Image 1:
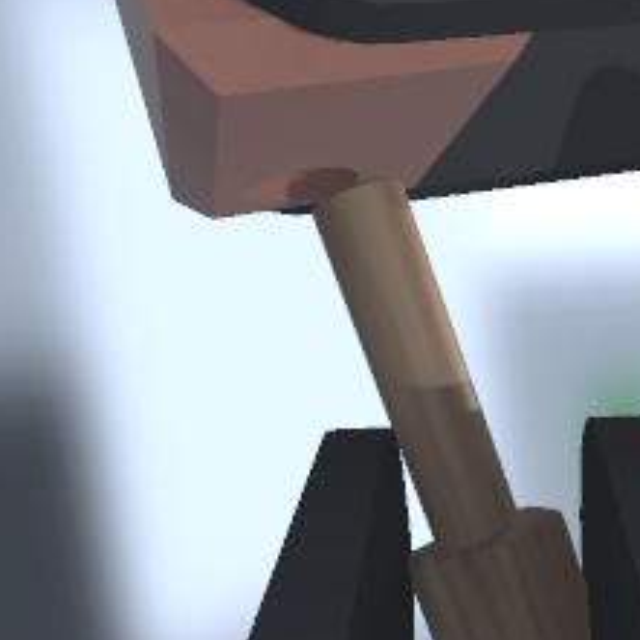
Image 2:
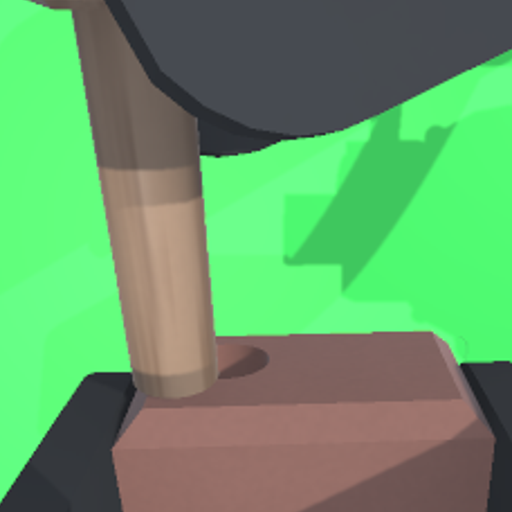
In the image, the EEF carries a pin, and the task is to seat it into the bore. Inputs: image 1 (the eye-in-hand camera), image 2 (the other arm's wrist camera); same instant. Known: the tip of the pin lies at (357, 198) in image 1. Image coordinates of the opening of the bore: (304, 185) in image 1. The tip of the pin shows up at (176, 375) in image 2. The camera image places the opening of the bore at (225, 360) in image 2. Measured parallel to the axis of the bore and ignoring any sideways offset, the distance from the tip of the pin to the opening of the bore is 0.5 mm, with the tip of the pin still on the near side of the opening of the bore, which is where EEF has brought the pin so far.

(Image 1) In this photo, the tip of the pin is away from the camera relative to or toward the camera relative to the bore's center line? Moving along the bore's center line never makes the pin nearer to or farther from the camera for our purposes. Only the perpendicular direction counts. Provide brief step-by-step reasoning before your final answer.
Image 1: tip at (357, 198), bore at (304, 185)
Image 2: tip at (176, 375), bore at (225, 360)
Let g be the gap along the axis, d the offset away from image 1's camera, and s the offset to the right in image 1
s ≈ 3.4 mm
In image 1 it looks 1.5 mm out along the axis: 0.97 g + 0.22 d - 0.01 s = 1.5
In image 2 it looks -4.2 mm across the axis (right is positive): -1.0 d + 0.08 s = -4.2
Solving: g = 0.6 mm, d = 4.5 mm
Final answer: Away
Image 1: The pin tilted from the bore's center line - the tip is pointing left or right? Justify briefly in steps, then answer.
Tip at (357, 198)
30 mm back along its center line: (493, 573)
If it were straight, that would be at (453, 585)
The difference has a component of 41.5 px right
At about 12.47 px/mm, that's 41.5 / 12.47 = 3.3 mm
Its back end leans asin(3.3 / 30) = 6° that way, so its tip points left
Final answer: Left
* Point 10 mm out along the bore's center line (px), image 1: (342, 332)
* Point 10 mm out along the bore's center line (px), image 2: (215, 246)
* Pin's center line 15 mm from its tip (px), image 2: (152, 191)
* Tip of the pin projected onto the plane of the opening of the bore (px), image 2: (176, 381)
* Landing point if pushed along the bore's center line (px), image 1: (355, 190)
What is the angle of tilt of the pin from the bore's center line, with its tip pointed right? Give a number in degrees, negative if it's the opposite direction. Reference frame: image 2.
0
